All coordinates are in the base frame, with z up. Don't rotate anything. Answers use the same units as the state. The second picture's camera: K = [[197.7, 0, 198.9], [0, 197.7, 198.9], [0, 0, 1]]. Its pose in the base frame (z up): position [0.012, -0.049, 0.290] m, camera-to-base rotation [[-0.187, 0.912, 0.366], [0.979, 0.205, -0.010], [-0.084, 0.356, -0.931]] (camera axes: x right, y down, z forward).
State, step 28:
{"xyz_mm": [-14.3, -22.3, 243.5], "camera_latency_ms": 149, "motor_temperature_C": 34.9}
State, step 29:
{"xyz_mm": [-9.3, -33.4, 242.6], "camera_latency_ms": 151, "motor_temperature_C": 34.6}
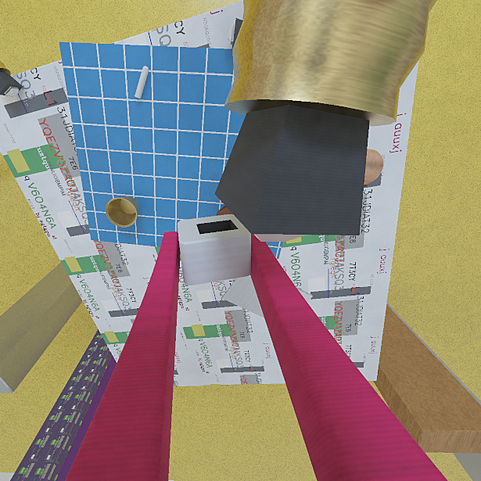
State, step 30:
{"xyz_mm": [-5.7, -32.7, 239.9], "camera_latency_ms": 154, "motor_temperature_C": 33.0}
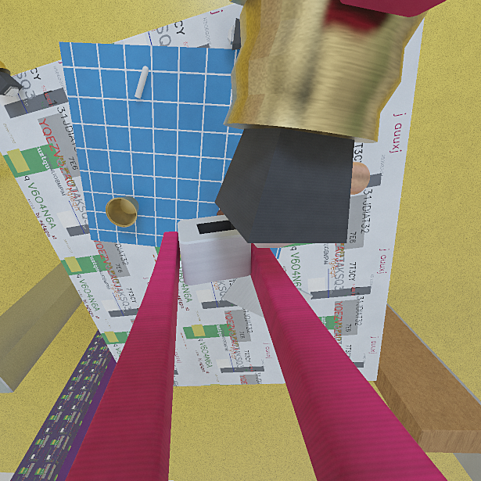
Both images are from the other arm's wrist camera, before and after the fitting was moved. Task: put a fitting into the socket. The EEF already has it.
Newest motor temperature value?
33.0 C
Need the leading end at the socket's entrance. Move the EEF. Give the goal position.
[7.8, -43.2, 210.8]
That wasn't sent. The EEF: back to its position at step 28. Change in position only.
[-8.6, 10.4, 3.6]
